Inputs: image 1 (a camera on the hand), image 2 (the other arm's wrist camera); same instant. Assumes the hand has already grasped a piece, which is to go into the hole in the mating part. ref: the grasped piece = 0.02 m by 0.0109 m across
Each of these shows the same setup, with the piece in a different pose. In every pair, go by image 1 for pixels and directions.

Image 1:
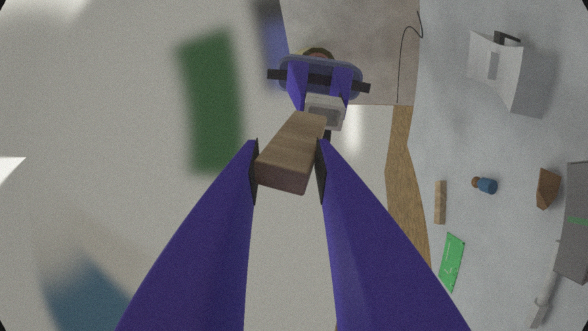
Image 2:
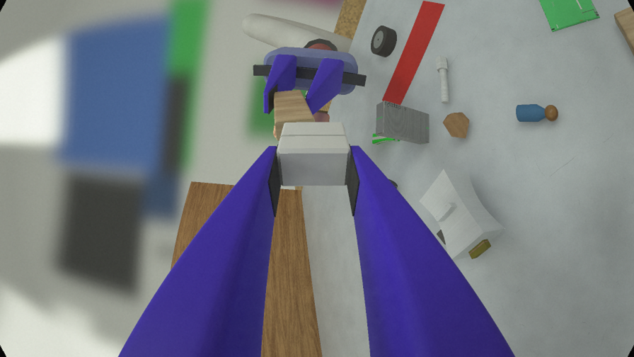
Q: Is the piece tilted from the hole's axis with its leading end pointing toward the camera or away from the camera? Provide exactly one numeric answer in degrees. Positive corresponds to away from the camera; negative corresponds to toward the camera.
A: 3
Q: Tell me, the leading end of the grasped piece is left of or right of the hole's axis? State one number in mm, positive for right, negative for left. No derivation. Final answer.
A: -9
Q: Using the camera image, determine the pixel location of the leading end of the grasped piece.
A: (309, 121)
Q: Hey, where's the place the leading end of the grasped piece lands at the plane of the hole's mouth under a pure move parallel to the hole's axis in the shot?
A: (309, 114)
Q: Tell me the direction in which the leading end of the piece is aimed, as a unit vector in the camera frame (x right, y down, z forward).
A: [0.25, -0.53, 0.81]
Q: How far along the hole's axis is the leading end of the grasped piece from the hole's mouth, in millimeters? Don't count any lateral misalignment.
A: 11 mm

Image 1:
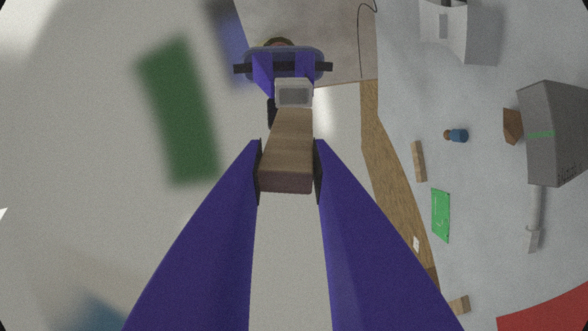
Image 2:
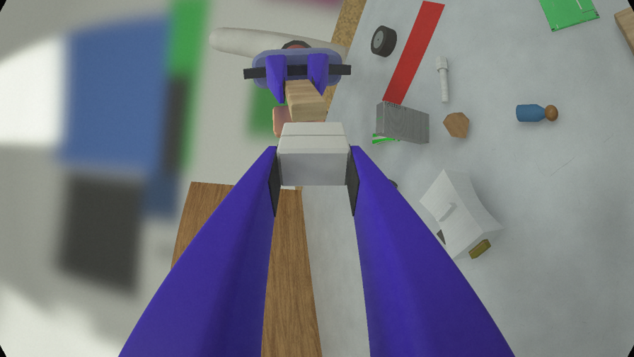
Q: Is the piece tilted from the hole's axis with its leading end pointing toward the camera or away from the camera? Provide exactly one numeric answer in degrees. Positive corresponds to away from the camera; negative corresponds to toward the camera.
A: 3
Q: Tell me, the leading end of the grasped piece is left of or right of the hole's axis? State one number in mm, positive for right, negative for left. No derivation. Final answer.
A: -3
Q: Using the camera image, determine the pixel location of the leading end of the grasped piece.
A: (295, 115)
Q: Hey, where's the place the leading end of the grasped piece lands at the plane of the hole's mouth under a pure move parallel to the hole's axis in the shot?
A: (291, 100)
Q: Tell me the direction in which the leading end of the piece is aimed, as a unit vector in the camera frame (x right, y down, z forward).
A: [0.07, -0.61, 0.79]
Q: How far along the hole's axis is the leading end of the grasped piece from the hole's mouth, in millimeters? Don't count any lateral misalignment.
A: 27 mm

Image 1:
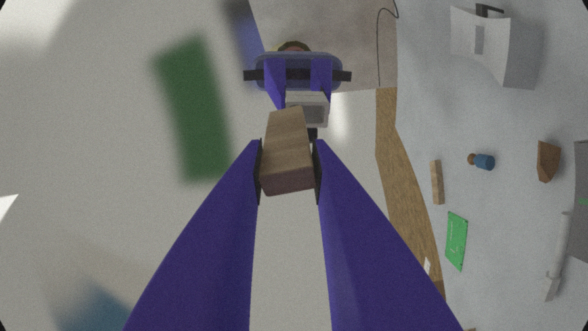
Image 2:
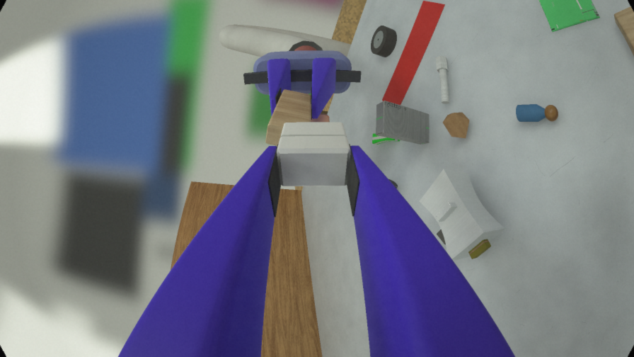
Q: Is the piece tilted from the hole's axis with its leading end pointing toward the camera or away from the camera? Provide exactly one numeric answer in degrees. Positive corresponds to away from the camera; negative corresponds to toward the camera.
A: 0
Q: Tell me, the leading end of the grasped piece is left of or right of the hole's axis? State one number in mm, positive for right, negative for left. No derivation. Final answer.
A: -12
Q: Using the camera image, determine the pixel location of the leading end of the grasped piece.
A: (287, 116)
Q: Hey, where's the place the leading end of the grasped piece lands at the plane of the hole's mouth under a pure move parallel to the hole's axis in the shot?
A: (287, 115)
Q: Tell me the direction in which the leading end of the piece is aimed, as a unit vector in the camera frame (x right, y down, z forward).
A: [-0.03, -0.60, 0.80]
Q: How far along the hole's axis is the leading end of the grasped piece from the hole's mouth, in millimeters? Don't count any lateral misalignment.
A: 2 mm

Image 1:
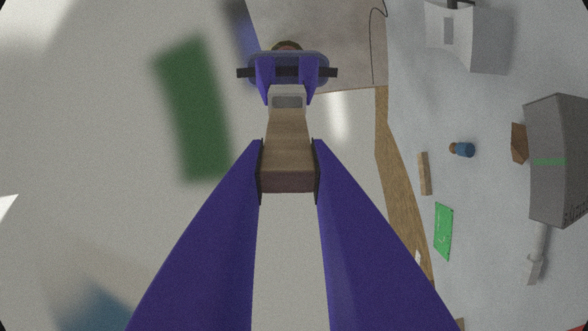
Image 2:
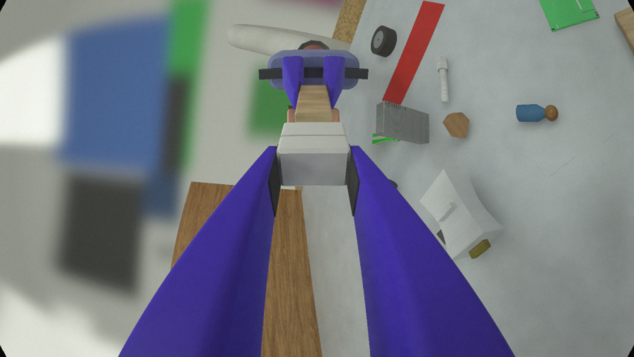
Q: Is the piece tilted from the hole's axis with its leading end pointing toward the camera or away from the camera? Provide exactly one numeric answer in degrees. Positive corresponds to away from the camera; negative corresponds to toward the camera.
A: 0
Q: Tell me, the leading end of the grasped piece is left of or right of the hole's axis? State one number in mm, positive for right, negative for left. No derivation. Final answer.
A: 0
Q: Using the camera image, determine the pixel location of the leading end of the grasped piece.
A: (287, 116)
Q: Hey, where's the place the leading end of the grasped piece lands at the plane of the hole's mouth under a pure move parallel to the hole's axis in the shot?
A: (287, 104)
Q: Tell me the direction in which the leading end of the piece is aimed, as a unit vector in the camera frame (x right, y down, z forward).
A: [-0.03, -0.60, 0.80]
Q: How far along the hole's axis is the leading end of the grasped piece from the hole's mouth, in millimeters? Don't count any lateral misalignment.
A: 20 mm
